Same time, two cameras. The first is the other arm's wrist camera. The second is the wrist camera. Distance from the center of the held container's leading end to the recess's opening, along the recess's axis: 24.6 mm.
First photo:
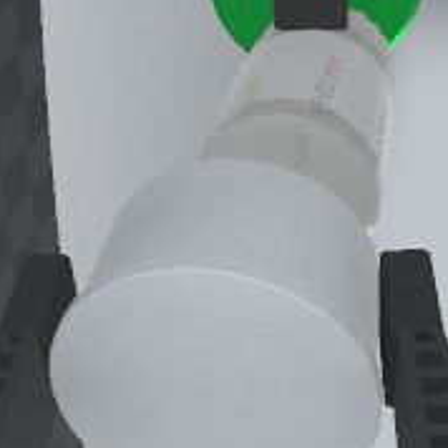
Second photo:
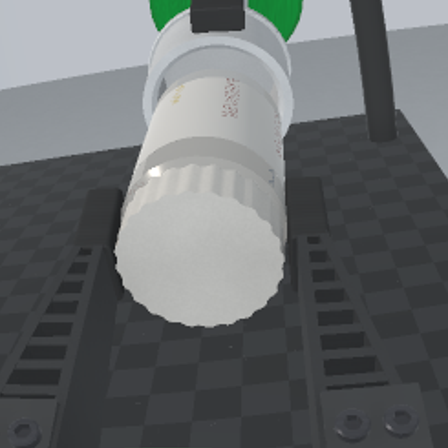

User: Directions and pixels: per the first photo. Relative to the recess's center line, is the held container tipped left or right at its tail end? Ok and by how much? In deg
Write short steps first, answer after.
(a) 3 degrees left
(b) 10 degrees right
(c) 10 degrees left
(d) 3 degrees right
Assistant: Leading end at (282, 204)
50 mm back along its center line: (313, 102)
If it were straight, that would be at (305, 96)
The difference has a component of 9.4 px right
At about 3.89 px/mm, that's 9.4 / 3.89 = 2.4 mm
Its tail end leans asin(2.4 / 50) = 3° that way, so its leading end points left
=> d

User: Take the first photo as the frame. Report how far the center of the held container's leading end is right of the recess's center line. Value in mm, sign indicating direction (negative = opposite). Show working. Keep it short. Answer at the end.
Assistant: Leading end at (282, 204), recess at (242, 277)
Gap along the axis ≈ 24.6 mm
Pushed straight in, it lands at (267, 275)
Its miss has a component of 24.4 px right
Scale that way ≈ 5.2 px/mm
Offset = 24.4 / 5.2 = 4.7 mm
=> 4.7

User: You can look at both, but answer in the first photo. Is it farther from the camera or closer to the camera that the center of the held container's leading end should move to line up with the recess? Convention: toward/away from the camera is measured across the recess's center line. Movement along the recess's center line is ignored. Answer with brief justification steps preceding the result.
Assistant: The first photo: leading end at (282, 204), recess at (242, 277)
The second photo: leading end at (217, 126), recess at (217, 106)
Let g be the gap along the axis, d the offset away from the first photo's camera, and s the offset to the right in the first photo
s ≈ 4.7 mm
In the first photo it looks 17.1 mm out along the axis: 0.64 g - 0.77 d + 0.02 s = 17.1
In the second photo it looks 0.1 mm across the axis (right is positive): -0.94 d - 0.34 s = 0.1
Solving: g = 24.4 mm, d = -1.8 mm
=> Farther
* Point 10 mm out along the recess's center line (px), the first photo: (249, 246)
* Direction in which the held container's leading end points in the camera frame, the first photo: [-0.13, 0.55, -0.83]
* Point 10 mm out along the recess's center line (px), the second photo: (217, 119)
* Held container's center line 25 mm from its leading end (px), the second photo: (212, 163)
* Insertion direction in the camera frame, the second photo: [-0.05, -0.51, 0.86]
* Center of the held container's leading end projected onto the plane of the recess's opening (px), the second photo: (218, 93)

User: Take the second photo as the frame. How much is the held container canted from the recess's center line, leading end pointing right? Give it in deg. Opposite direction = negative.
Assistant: 2

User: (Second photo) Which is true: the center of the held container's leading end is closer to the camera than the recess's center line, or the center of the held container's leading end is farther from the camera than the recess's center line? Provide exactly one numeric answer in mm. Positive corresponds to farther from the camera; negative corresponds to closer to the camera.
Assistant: -5.0

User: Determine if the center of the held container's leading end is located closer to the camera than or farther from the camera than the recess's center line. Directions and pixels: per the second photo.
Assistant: Closer

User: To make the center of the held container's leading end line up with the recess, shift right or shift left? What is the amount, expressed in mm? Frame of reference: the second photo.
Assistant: 0.1 mm left
